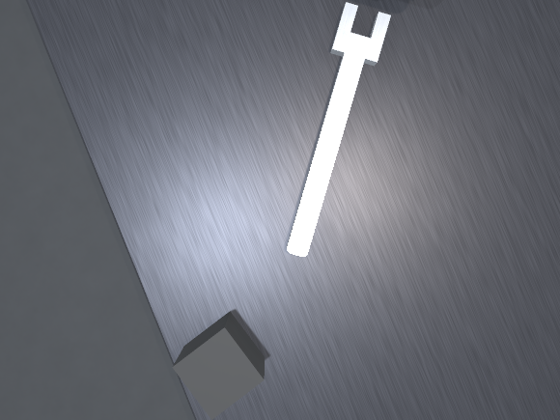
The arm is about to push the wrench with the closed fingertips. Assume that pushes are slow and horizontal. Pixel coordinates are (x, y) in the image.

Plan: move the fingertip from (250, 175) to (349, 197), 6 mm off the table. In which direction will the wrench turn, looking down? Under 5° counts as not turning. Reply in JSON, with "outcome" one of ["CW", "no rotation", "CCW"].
{"outcome": "CCW"}

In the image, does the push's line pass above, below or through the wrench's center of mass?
Below it

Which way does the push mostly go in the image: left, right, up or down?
right
